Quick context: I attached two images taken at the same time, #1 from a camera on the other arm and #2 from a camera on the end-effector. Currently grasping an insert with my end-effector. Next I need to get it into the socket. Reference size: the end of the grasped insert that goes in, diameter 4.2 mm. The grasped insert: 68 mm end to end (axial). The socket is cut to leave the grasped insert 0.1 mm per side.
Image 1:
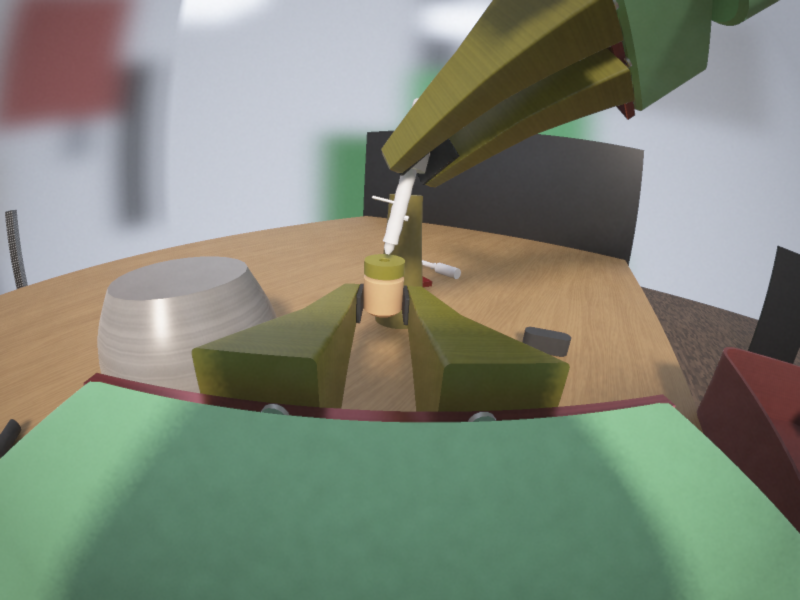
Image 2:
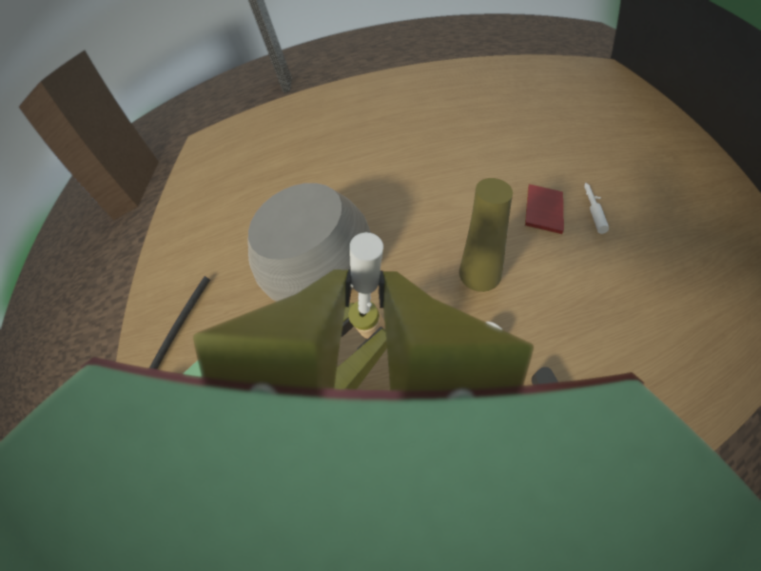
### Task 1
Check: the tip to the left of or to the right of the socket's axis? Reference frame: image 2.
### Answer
right
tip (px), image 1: (387, 253)
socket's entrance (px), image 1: (384, 259)
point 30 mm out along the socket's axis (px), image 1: (388, 189)
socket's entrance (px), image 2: (362, 313)
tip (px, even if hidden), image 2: (364, 311)
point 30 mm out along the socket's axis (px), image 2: (347, 290)
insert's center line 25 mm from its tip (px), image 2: (364, 293)
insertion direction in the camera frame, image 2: [0.21, 0.45, 0.87]
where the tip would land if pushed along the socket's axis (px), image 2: (365, 312)
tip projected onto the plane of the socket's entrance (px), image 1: (387, 259)
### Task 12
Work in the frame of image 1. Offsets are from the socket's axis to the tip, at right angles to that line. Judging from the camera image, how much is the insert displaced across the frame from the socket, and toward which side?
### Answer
1.0 mm toward the right
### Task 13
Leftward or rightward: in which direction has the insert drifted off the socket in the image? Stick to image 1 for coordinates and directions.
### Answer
Rightward
